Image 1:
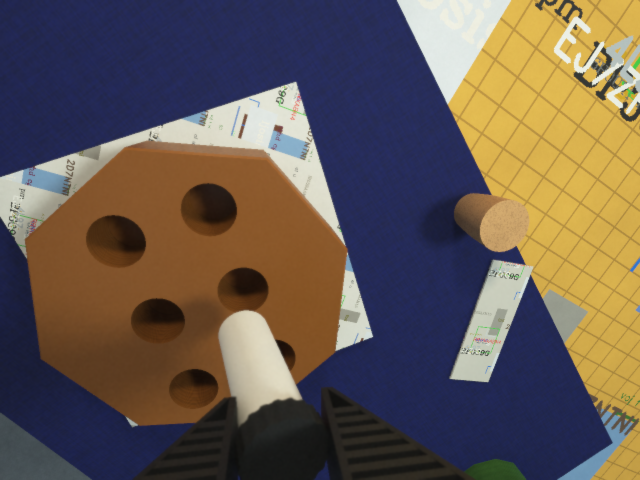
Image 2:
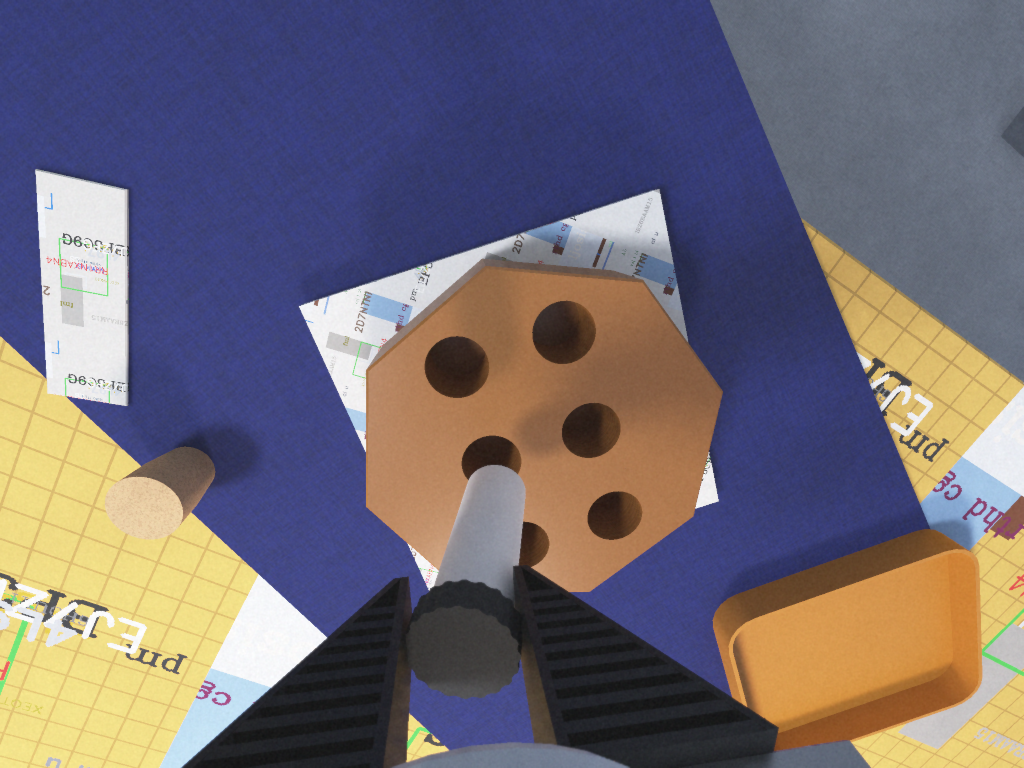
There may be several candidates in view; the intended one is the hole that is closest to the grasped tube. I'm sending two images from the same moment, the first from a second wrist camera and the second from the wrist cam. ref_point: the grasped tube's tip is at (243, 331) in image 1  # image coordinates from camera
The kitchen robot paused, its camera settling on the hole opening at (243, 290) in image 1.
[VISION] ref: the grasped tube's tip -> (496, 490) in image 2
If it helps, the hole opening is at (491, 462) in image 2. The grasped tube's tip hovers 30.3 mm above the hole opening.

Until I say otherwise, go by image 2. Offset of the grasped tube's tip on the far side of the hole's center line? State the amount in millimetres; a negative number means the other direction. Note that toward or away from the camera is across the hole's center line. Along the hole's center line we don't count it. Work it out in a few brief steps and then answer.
Image 2: tip at (496, 490), hole at (491, 462)
Image 1: tip at (243, 331), hole at (243, 290)
Let g be the gap along the axis, d the offset away from image 2's camera, and s the offset to the right in image 2
s ≈ 0.6 mm
In image 2 it looks 9.6 mm out along the axis: 0.46 g + 0.89 d = 9.6
In image 1 it looks 17.3 mm out along the axis: 0.42 g - 0.89 d + 0.14 s = 17.3
Solving: g = 30.5 mm, d = -5.0 mm
So: -5.0
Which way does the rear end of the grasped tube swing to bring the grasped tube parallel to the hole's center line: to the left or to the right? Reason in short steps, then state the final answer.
Tip at (496, 490)
50 mm back along its center line: (474, 591)
If it were straight, that would be at (508, 591)
The difference has a component of 33.5 px to the left
At about 3.92 px/mm, that's 33.5 / 3.92 = 8.5 mm
Its rear end leans asin(8.5 / 50) = 10° that way, so its tip points to the right
So: right
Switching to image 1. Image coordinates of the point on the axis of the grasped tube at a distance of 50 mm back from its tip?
(270, 411)
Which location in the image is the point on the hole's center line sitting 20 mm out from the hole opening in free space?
(243, 309)
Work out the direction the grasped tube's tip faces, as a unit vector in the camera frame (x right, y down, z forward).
[-0.34, -0.29, 0.89]
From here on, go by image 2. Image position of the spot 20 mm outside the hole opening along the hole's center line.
(494, 487)
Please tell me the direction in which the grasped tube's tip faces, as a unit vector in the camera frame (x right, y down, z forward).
[0.08, -0.31, 0.95]
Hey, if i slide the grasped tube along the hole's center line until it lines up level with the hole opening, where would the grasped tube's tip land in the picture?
(491, 452)
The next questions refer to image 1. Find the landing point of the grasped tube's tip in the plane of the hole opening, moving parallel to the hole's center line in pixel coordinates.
(243, 300)
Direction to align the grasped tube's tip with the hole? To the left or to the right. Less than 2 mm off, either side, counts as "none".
none
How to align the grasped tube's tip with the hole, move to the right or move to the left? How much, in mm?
left, 0.2 mm
